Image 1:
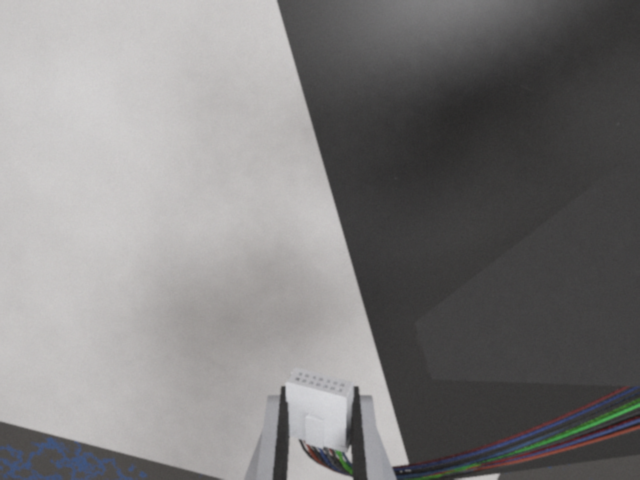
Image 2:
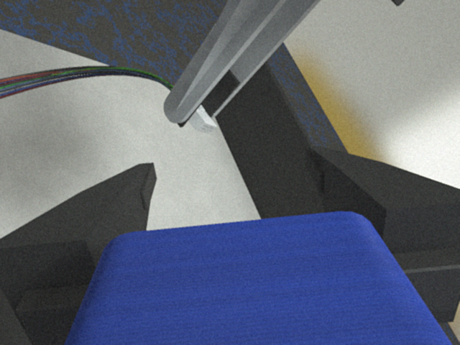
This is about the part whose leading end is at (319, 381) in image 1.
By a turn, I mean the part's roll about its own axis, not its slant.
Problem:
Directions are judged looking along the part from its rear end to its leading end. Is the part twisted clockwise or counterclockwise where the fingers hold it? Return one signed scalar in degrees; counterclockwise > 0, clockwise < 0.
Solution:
20
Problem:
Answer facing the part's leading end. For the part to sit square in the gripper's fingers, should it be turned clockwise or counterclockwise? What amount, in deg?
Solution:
Counterclockwise, 20°
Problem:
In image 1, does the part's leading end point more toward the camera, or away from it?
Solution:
Toward
